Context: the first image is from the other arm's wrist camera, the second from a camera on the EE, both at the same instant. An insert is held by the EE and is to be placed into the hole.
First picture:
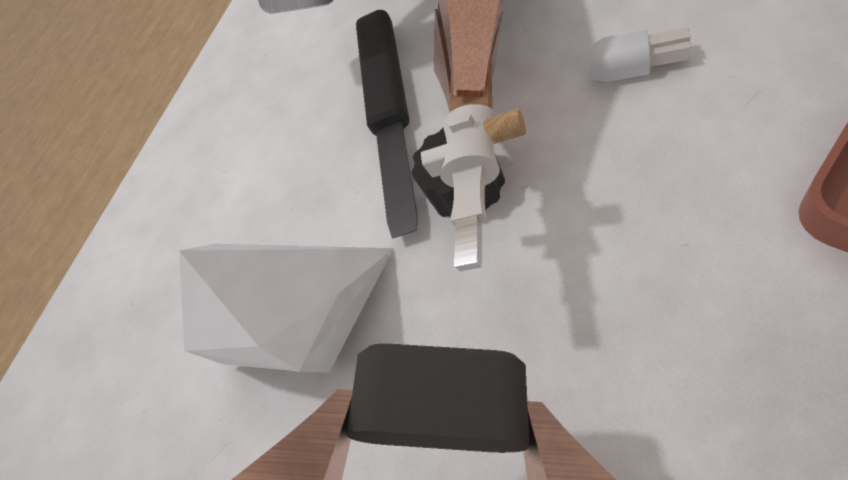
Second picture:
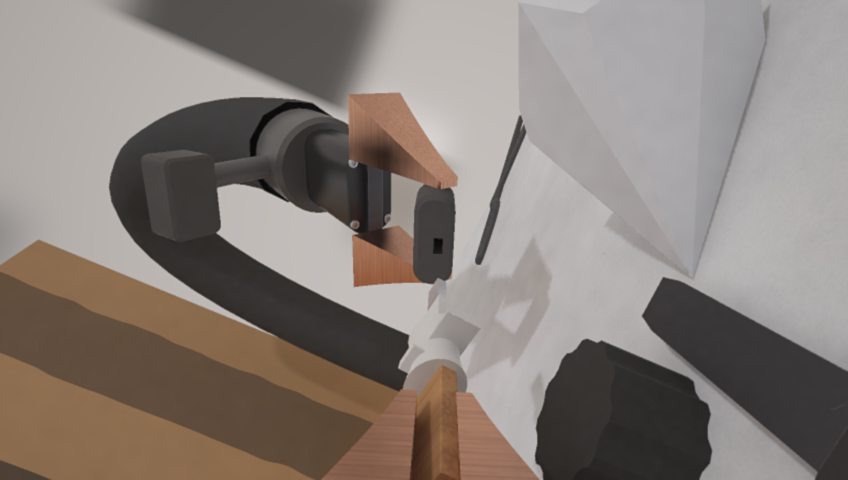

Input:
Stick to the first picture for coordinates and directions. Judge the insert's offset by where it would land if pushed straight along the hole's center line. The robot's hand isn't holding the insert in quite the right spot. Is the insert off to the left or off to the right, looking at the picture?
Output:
It's off to the right.
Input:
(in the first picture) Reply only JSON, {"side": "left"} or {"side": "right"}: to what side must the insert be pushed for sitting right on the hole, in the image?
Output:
{"side": "left"}
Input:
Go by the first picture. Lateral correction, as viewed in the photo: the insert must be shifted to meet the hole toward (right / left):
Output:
Left
